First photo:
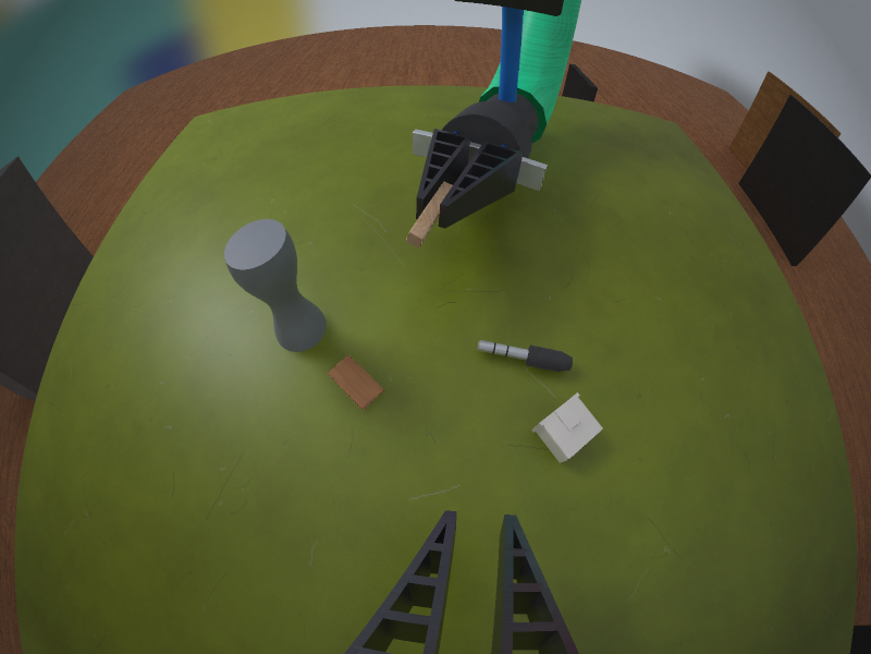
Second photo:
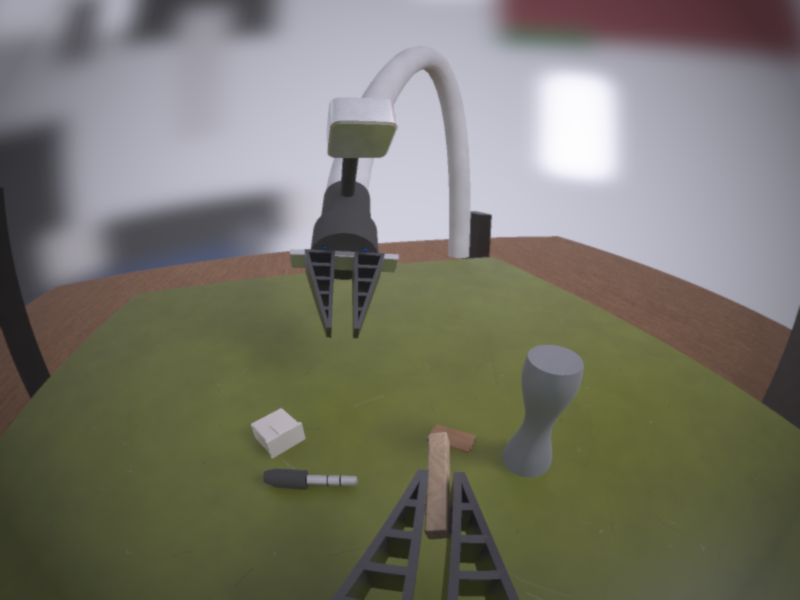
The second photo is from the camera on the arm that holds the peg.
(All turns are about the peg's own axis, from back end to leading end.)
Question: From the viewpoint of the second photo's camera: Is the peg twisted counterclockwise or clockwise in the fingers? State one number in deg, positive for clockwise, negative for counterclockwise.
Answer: -15.2
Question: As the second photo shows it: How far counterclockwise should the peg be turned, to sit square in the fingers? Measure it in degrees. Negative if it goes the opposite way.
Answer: -15.2
